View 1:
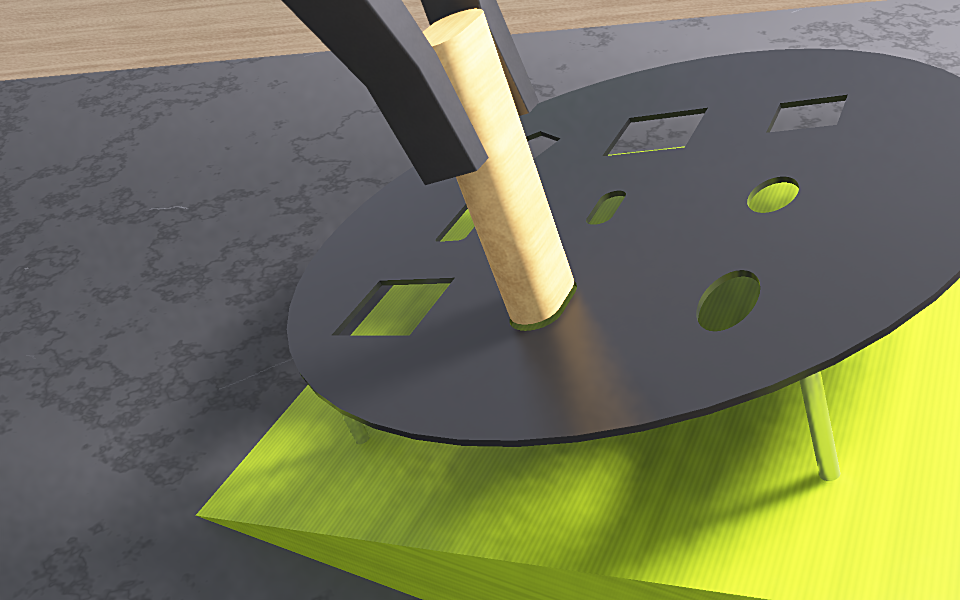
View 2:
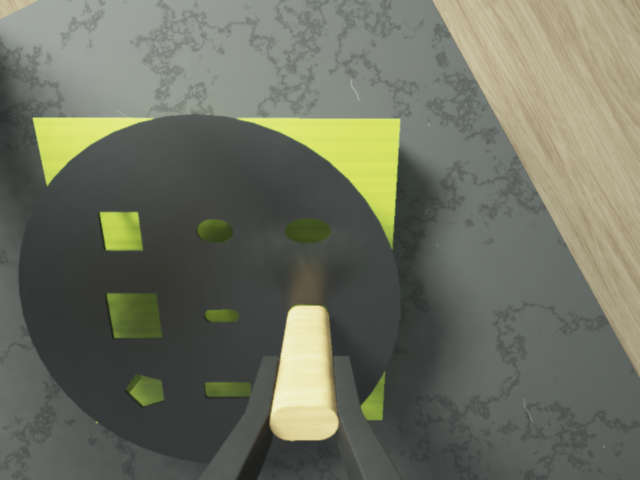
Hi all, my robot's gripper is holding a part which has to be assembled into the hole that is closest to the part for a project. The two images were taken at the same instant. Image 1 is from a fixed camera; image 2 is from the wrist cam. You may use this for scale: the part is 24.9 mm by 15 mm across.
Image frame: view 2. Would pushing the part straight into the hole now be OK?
Yes. It's lined up and straight, so guide it straight in.
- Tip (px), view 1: (542, 298)
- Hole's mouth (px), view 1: (543, 303)
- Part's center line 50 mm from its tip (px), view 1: (485, 140)
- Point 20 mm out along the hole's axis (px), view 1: (522, 243)
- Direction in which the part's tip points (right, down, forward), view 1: [0.33, 0.81, 0.48]
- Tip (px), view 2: (308, 317)
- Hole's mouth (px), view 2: (308, 315)
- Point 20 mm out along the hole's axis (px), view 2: (307, 333)
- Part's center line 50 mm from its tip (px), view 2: (306, 369)
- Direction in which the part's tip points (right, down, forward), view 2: [-0.02, -0.25, 0.97]
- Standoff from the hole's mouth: 1.7 mm
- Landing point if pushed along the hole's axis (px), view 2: (308, 315)
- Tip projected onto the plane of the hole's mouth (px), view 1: (543, 303)
